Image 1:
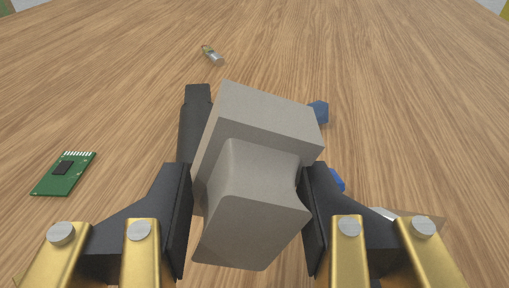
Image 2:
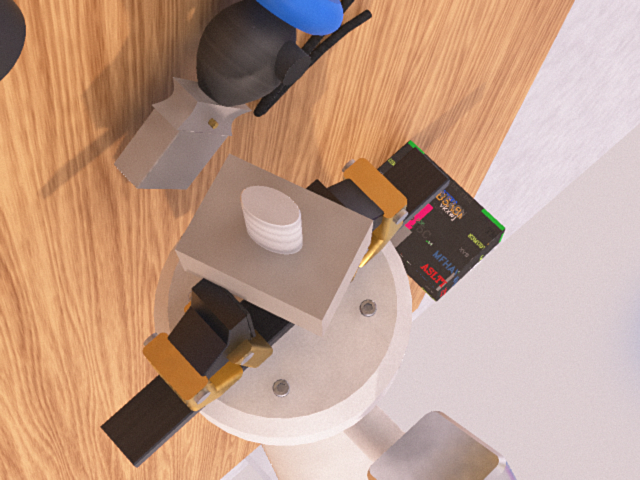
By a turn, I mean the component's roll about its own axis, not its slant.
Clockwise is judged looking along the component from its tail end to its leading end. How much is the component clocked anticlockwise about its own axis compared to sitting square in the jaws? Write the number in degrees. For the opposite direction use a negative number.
-20

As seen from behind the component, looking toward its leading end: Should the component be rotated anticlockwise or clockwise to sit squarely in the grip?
anticlockwise

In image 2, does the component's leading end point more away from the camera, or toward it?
toward

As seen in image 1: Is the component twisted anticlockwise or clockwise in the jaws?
clockwise

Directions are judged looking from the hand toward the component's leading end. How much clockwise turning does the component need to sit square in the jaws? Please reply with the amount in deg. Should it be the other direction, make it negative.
-20
